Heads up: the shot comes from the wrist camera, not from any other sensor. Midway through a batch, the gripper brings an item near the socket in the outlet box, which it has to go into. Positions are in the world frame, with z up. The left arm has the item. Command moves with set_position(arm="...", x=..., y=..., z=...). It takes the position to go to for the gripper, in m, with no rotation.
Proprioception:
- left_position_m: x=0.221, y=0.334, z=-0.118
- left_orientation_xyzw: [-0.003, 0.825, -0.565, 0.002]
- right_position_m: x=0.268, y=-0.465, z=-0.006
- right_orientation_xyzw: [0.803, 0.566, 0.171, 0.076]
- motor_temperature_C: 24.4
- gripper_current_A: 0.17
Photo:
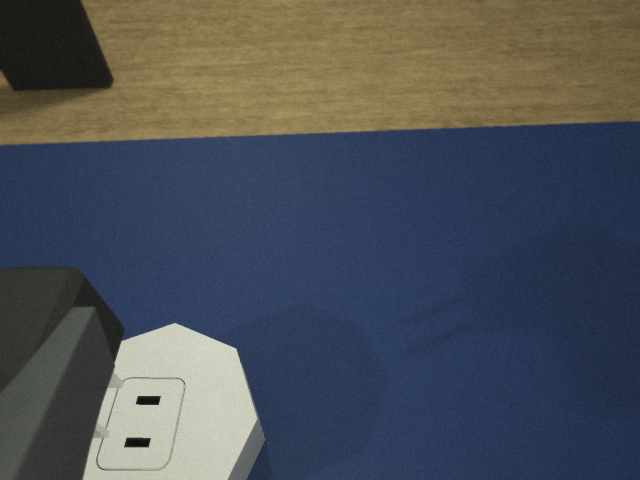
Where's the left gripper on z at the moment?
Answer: -0.118 m
